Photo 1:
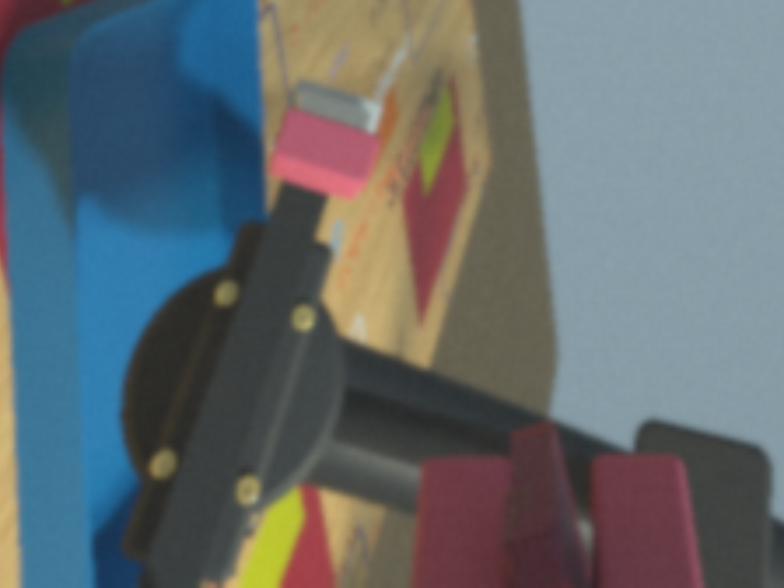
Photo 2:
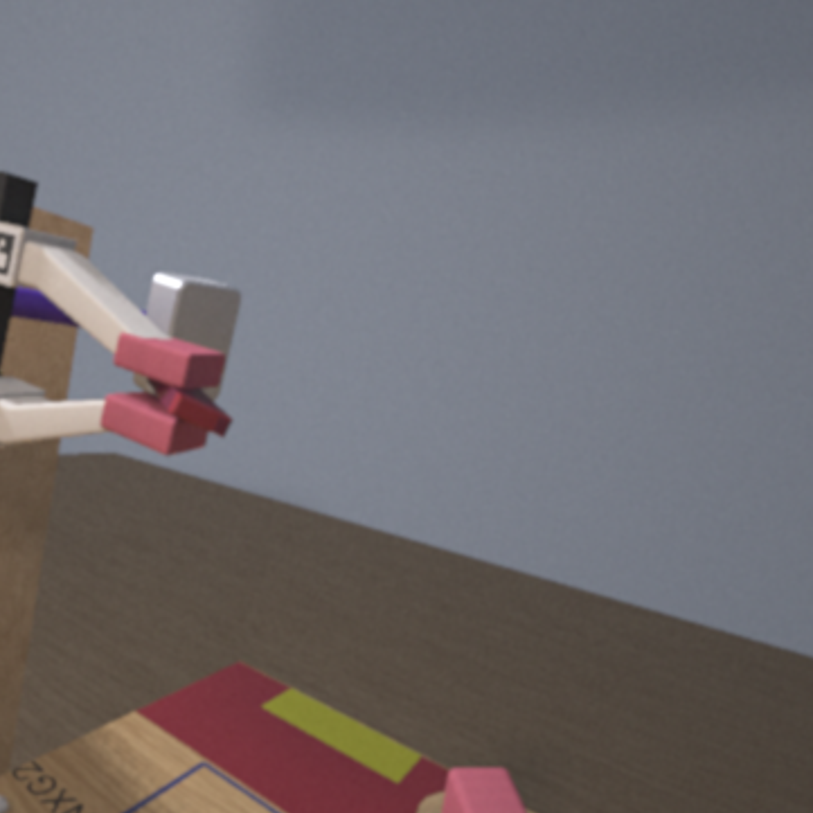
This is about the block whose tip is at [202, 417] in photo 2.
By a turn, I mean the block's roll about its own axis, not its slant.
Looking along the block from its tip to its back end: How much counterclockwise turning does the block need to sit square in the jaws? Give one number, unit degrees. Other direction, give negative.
+15

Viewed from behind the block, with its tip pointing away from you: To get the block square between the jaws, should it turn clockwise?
yes

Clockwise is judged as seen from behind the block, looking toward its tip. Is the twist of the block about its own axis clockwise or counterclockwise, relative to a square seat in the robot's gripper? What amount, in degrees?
counterclockwise, 15°

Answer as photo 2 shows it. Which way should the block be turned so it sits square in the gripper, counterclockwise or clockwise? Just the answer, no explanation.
counterclockwise
